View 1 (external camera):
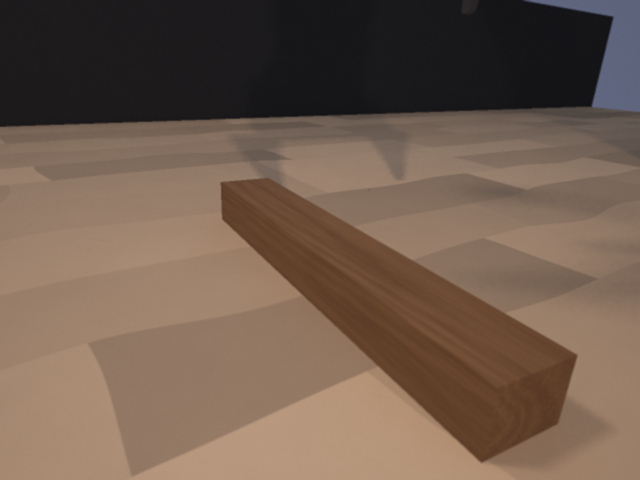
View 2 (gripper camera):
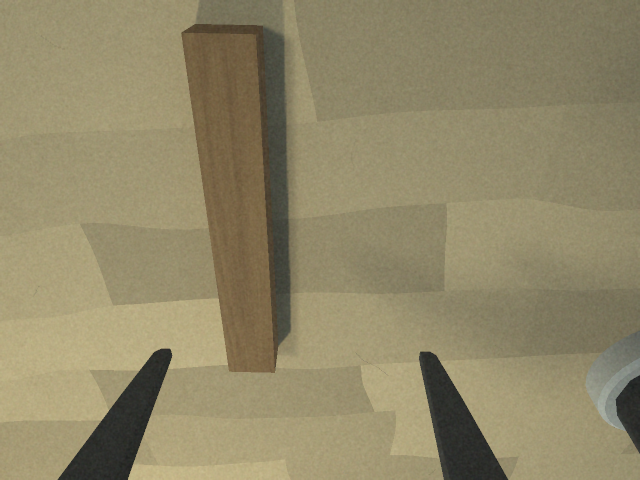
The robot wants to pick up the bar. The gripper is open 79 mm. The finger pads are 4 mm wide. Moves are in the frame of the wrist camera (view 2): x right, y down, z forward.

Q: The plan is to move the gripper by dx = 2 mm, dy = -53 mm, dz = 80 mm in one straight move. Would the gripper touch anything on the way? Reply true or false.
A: true
